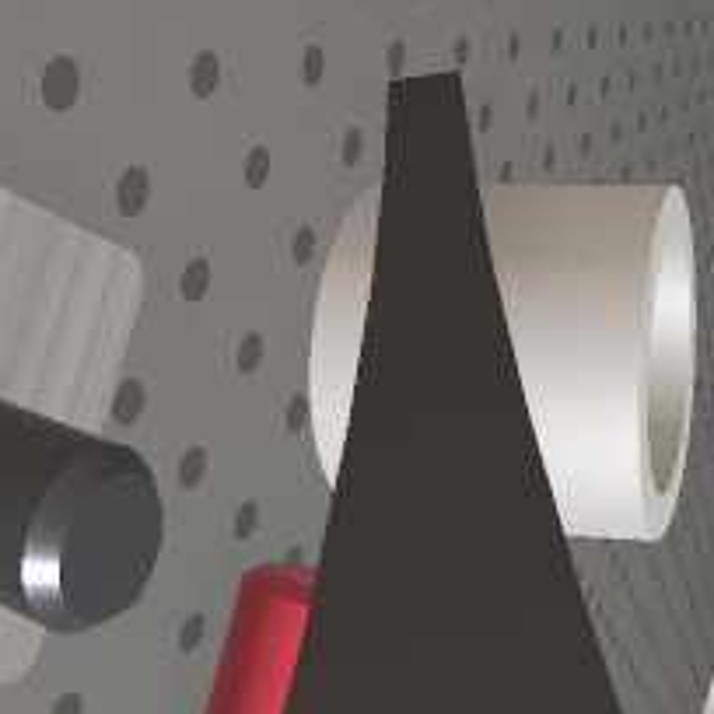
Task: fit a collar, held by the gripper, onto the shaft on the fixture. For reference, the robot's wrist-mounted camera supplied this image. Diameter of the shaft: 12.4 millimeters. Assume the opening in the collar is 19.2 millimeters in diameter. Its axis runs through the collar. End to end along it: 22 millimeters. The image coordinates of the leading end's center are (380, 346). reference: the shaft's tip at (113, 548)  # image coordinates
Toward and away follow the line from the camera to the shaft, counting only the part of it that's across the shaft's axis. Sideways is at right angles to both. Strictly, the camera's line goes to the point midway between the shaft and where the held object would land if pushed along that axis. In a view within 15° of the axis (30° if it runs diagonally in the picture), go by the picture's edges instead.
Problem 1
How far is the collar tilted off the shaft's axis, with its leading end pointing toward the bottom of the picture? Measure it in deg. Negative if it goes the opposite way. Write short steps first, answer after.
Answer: Leading end at (380, 346)
20 mm back along its center line: (643, 362)
If it were straight, that would be at (637, 391)
The difference has a component of 31.6 px toward the top of the picture
At about 13.75 px/mm, that's 31.6 / 13.75 = 2.3 mm
Its back end leans asin(2.3 / 20) = 7° that way, so its leading end points toward the bottom of the picture
Answer: 7
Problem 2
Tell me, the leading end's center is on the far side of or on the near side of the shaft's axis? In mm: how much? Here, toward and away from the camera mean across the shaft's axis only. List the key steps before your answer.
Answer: Leading end at (380, 346), shaft at (113, 548)
Gap along the axis ≈ 1.7 mm
Pushed straight on, it lands at (360, 341)
Its miss has a component of 178.0 px to the far side
Scale that way ≈ 7.5 px/mm
Offset = 178.0 / 7.5 = 23.7 mm
Answer: 23.7 mm to the far side
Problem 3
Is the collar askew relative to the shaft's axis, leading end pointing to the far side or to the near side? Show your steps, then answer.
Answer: If it were straight, the collar would be seen about 65° from end-on
It's seen about 68° from end-on
Its back end leans 68 - 65 = 3° to the far side, so its leading end points to the near side
Answer: near side
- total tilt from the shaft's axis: 7 degrees
